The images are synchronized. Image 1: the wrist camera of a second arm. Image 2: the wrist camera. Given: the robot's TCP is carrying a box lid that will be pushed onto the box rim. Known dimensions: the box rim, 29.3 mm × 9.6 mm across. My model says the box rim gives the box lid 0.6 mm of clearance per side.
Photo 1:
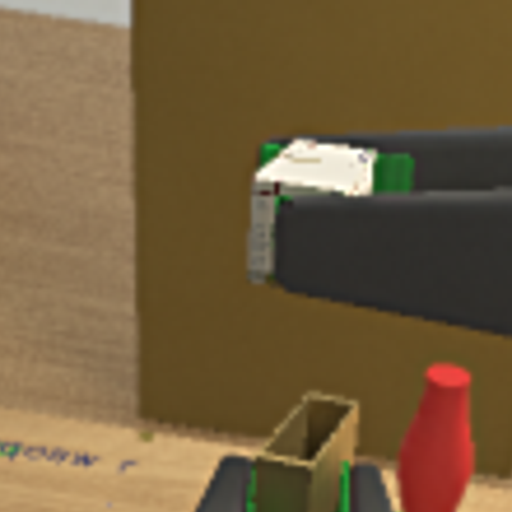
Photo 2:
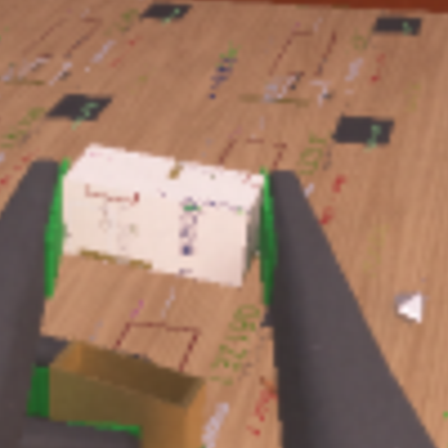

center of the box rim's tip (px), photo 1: [310, 427]
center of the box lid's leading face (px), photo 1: [311, 259]
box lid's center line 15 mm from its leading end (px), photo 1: [318, 167]
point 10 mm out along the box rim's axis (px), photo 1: [315, 373]
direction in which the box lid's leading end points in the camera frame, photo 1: [-0.12, 0.89, 0.45]
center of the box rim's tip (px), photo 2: [128, 372]
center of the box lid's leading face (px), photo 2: [162, 251]
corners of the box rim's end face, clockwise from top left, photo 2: [73, 338], [206, 379], [187, 410], [49, 366]
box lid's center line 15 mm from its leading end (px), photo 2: [165, 180]
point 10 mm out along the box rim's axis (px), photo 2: [129, 332]
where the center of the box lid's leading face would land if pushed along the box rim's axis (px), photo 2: [156, 368]
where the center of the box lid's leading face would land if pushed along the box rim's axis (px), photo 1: [298, 413]
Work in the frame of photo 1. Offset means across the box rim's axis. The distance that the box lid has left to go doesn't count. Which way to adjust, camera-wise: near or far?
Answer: Near.
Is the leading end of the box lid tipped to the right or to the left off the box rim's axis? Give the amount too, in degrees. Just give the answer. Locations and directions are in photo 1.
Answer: 0 deg
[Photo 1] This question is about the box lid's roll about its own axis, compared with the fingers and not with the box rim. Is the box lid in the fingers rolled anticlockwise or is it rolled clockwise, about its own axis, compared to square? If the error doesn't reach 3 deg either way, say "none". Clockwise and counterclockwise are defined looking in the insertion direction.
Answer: clockwise
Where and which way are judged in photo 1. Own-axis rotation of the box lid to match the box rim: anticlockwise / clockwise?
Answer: clockwise
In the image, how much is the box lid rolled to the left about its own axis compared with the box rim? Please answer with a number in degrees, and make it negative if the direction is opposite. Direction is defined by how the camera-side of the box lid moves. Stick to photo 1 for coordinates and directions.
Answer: -7
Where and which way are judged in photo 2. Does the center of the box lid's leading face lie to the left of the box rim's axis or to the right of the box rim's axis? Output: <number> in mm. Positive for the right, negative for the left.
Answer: 5.6
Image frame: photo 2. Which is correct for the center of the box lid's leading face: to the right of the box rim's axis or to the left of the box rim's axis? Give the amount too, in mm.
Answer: right, 5.6 mm
